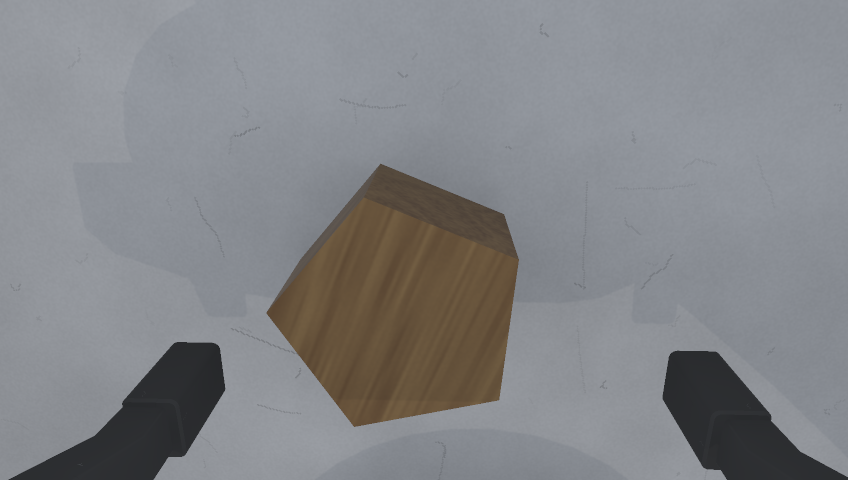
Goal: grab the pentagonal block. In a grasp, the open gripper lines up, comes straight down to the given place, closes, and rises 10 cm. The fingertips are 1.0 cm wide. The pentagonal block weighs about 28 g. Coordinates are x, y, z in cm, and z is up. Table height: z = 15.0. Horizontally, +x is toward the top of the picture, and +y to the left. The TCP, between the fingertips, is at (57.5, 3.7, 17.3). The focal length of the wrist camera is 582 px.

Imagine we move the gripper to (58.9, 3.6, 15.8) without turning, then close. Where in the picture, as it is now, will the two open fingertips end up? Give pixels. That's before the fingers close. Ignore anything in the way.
(245, 280) and (655, 286)

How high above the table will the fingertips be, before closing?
0.8 cm

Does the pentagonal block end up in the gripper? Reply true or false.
true

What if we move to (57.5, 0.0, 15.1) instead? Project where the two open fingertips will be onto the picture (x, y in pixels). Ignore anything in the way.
(402, 324) and (788, 330)
